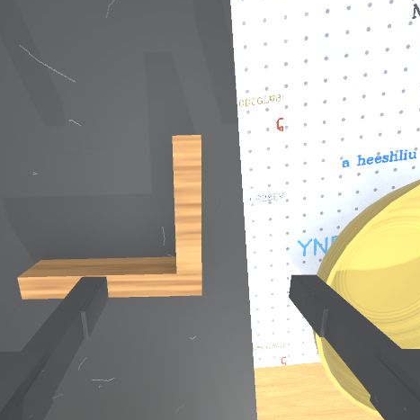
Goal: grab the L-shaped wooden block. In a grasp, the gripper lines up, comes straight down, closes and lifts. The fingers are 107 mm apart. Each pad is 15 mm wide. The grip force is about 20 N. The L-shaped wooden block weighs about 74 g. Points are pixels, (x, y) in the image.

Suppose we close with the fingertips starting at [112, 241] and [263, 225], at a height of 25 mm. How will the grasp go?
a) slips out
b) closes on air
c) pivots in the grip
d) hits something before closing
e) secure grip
e
